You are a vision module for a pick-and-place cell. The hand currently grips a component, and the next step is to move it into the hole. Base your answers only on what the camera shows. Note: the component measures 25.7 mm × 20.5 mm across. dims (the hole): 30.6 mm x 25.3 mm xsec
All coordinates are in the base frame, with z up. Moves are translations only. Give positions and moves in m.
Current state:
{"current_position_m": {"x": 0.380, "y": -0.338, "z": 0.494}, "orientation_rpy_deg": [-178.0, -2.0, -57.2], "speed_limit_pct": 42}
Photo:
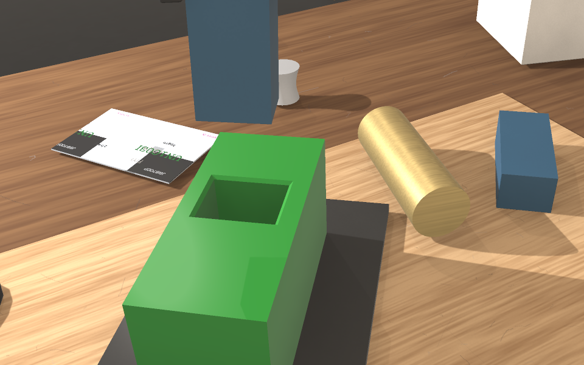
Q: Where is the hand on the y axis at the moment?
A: -0.338
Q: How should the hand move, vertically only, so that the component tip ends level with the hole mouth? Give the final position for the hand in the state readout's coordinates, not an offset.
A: {"x": 0.380, "y": -0.338, "z": 0.456}
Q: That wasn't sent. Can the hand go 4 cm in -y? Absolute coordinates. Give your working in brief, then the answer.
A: Now at {"x": 0.380, "y": -0.338, "z": 0.494}
Move by {"x": 0.000, "y": -0.040, "z": 0.000}
x: 0.380 + 0.000 = 0.380
y: -0.338 - 0.040 = -0.378
z: 0.494 + 0.000 = 0.494
Final answer: {"x": 0.380, "y": -0.378, "z": 0.494}
